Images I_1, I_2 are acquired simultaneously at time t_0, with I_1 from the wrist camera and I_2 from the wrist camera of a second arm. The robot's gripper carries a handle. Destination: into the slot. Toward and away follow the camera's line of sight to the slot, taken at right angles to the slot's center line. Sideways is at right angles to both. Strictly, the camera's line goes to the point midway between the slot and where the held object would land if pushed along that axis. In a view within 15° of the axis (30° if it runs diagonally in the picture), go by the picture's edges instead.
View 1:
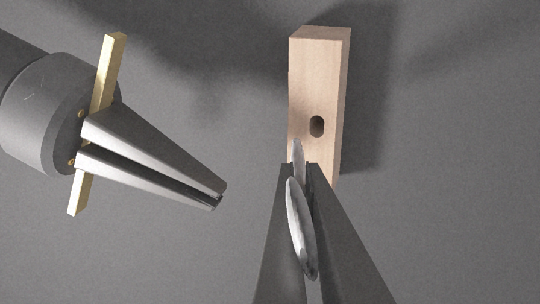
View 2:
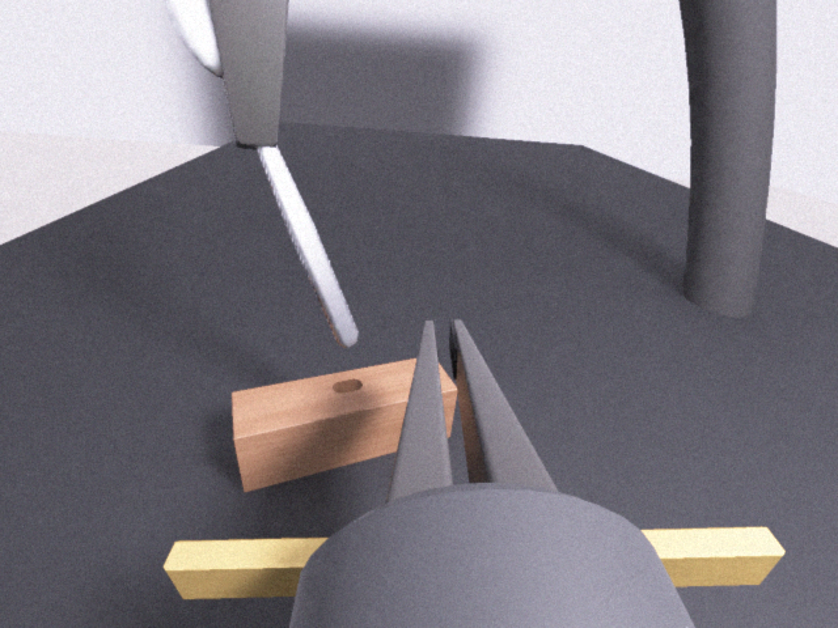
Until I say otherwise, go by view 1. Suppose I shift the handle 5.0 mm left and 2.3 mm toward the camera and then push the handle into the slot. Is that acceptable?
No. That move goes the wrong way. Swing the handle's back end 5 degrees left and 22 degrees away from the camera, pivoting on its leading end. Roll it 18 degrees clockwise, as seen from its back end. Move the handle 5.0 mm right and 2.3 mm toward the camera. Then guide it straight in.
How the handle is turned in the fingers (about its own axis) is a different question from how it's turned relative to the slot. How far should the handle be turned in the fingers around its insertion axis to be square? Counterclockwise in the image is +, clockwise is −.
-14°
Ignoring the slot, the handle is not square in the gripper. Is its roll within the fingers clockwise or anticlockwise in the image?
Anticlockwise
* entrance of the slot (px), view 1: (316, 126)
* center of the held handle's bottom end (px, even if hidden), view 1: (297, 146)
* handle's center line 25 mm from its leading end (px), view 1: (297, 153)
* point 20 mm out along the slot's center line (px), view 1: (310, 139)
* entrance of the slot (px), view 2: (347, 386)
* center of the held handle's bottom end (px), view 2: (350, 344)
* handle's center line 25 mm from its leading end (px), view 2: (331, 298)
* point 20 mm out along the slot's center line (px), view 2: (347, 355)
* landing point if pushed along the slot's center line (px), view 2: (350, 392)
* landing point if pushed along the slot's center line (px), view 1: (308, 125)
